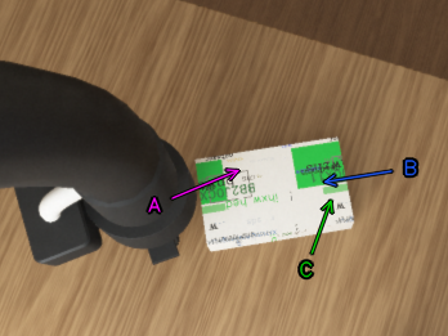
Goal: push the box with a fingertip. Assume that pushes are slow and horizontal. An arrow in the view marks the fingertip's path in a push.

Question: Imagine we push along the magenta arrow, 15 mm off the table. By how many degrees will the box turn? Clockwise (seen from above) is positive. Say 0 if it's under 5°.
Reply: 13
